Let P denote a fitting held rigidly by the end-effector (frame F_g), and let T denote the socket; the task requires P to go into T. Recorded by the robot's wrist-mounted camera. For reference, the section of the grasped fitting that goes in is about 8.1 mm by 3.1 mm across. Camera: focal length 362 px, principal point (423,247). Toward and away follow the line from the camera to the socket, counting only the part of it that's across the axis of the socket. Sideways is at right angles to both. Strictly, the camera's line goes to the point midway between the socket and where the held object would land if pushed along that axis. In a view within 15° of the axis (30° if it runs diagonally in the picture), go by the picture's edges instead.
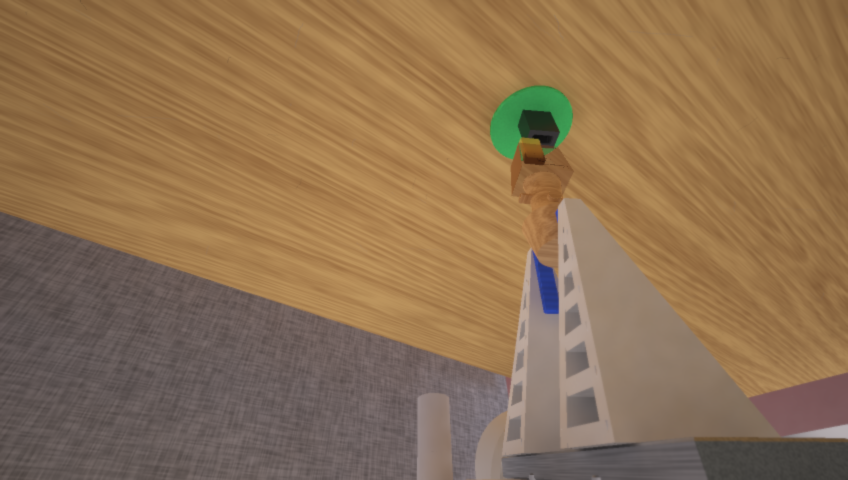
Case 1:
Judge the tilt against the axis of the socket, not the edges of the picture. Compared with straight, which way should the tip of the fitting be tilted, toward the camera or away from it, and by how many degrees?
Toward the camera, 2.5°
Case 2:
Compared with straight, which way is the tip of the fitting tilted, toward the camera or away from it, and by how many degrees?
Away from the camera, 2.5°
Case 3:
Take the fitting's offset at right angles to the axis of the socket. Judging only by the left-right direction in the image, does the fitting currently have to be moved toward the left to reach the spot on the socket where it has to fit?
No
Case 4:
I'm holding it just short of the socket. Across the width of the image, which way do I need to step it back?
To the right.
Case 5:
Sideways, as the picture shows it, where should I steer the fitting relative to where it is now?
Further right
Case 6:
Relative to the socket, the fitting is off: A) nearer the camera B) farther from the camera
A
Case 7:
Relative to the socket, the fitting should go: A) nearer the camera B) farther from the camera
B
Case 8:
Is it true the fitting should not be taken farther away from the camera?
No
